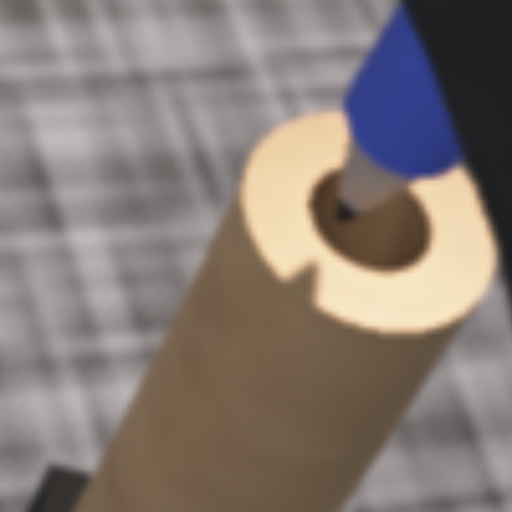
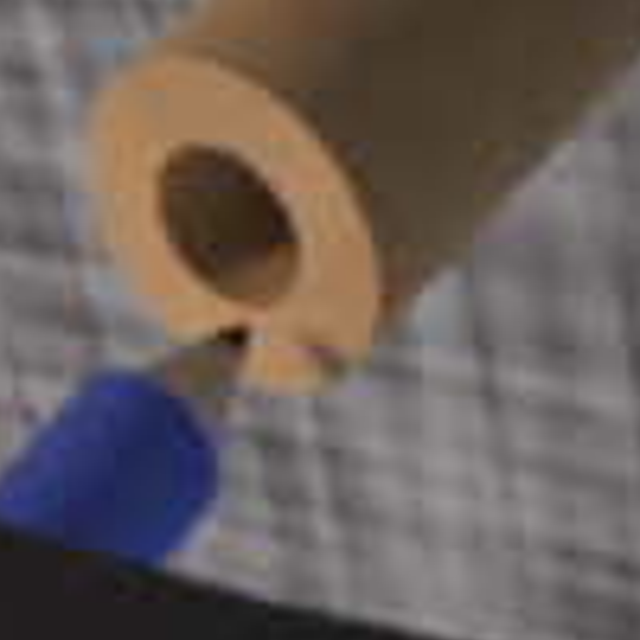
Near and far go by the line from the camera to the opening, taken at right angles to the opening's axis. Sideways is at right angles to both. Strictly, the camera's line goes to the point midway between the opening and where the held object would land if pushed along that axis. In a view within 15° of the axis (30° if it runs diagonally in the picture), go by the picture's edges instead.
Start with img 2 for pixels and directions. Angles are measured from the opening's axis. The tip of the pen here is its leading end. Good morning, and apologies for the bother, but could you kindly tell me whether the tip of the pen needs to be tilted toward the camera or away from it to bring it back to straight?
Toward
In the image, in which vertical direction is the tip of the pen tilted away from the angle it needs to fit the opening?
Up
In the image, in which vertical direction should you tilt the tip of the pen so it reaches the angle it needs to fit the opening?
Down
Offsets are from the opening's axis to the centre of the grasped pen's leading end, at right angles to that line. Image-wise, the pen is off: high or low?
Low
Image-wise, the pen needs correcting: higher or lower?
Higher
